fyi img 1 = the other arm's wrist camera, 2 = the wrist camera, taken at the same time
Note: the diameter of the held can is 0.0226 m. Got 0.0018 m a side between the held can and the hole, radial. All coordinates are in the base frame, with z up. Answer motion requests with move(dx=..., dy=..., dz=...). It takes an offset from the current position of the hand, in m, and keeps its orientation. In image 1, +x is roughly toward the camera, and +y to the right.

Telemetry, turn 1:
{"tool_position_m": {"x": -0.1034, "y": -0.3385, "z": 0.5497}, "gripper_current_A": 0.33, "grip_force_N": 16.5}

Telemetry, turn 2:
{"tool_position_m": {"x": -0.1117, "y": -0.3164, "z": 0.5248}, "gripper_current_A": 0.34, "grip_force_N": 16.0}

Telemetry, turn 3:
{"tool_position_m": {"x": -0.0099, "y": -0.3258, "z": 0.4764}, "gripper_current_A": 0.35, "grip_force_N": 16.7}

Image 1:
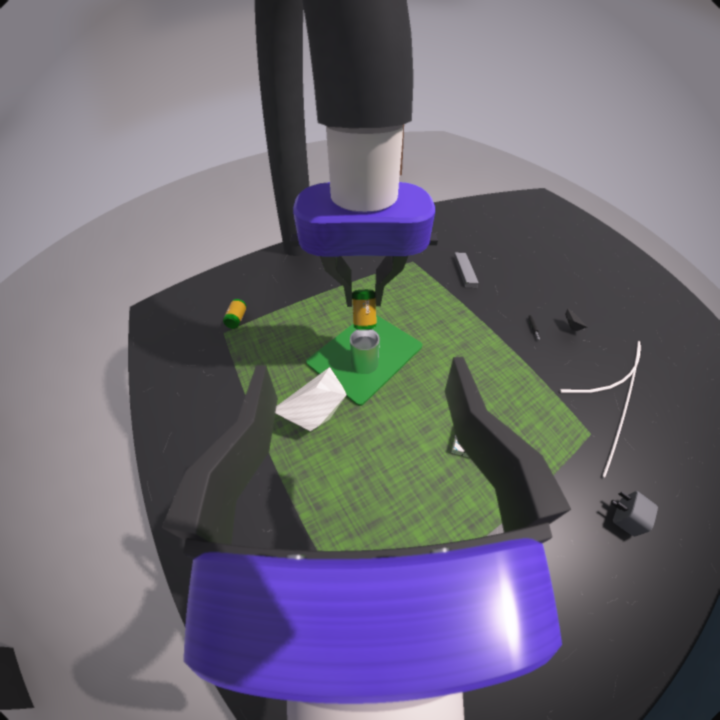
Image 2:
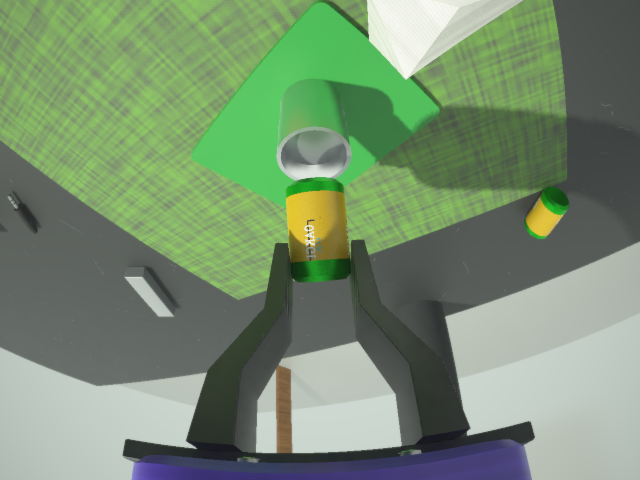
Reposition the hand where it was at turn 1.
move(dx=-0.0935, dy=-0.0127, dz=0.0733)
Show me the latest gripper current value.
0.35 A
